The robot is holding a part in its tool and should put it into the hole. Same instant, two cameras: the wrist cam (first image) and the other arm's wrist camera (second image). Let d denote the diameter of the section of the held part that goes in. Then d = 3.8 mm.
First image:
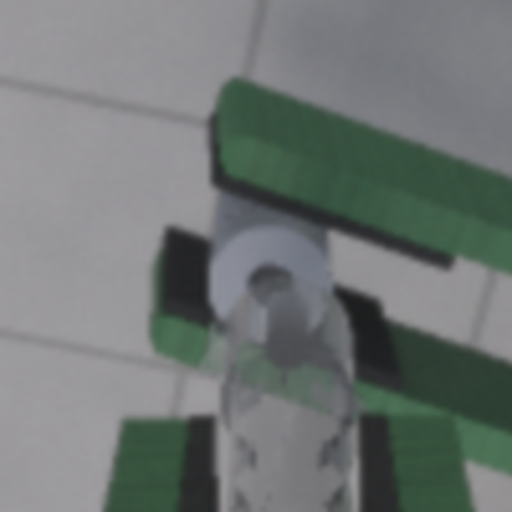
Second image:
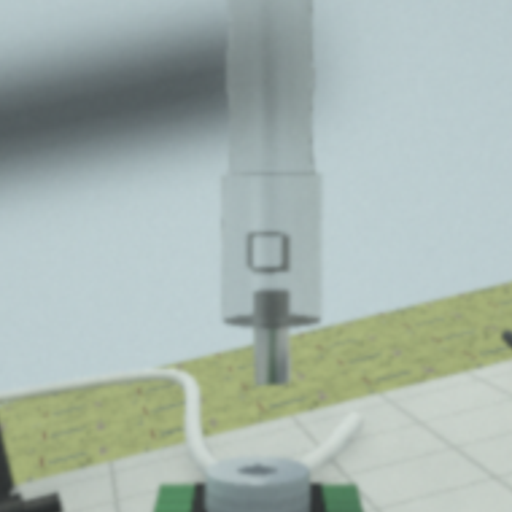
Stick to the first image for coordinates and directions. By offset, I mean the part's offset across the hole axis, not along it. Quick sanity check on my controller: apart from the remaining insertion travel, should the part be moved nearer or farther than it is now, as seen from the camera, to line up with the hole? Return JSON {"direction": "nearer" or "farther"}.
{"direction": "farther"}

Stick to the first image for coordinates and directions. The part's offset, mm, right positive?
1 mm

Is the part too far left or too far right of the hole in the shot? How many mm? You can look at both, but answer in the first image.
Right, 1 mm
